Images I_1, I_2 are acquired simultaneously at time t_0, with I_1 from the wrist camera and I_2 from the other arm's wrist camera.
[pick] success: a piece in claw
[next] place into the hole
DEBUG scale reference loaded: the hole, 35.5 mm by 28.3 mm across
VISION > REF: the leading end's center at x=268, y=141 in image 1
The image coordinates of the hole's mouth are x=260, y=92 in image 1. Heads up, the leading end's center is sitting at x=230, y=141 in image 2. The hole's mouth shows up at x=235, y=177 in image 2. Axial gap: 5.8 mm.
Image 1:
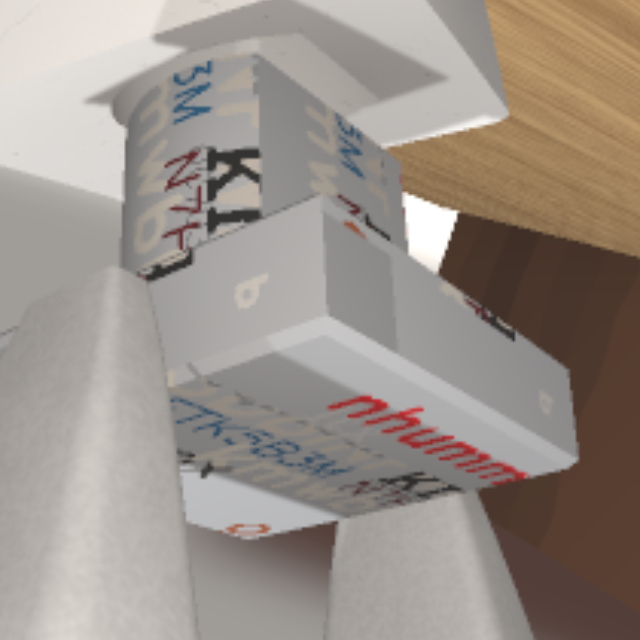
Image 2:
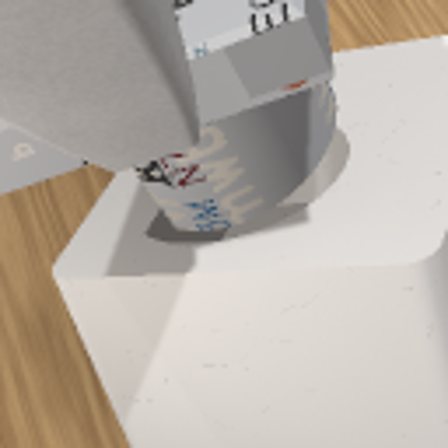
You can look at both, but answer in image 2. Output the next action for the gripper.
Tilt the piece's rear end 10° to the right and 17° away from the viewer, pivoting on its leading end. Turn it 15° clockwise, as seen from its rear end. Shift the piece 1 mm to the left and 1 mm toward the viewer. Then guide it straight in.

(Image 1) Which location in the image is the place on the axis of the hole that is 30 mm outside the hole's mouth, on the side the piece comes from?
x=300, y=341

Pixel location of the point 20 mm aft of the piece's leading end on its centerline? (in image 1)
x=272, y=292

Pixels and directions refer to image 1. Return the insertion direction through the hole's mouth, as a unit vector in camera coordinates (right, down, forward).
[-0.14, -0.99, 0.03]

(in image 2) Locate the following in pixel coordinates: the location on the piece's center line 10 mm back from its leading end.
x=205, y=99

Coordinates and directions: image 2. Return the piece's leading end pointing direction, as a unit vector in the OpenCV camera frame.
[0.51, 0.45, 0.73]

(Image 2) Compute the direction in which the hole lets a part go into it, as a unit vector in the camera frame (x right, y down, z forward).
[0.38, 0.72, 0.58]

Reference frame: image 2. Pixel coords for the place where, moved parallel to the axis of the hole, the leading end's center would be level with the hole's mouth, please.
x=240, y=172

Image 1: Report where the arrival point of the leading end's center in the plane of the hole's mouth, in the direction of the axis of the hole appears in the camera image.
x=261, y=95
